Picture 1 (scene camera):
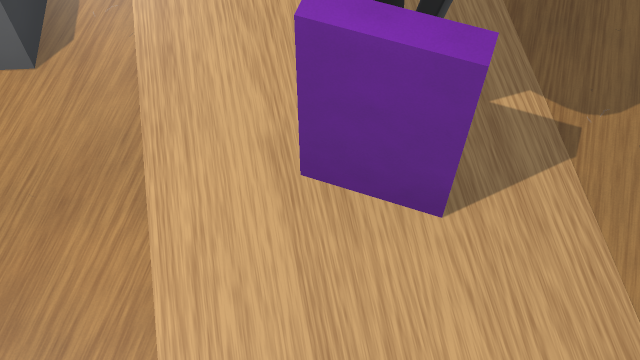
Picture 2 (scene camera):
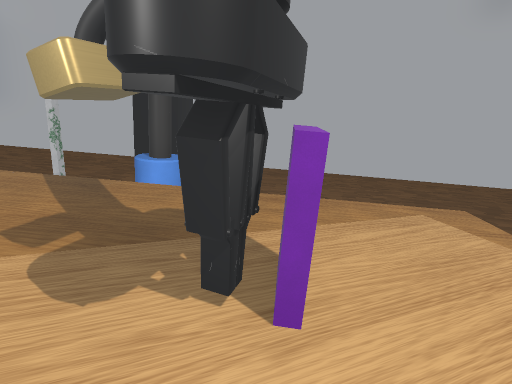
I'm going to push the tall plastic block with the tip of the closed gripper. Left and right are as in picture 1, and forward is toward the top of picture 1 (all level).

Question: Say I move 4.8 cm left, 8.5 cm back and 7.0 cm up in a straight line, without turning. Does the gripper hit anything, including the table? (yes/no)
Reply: yes
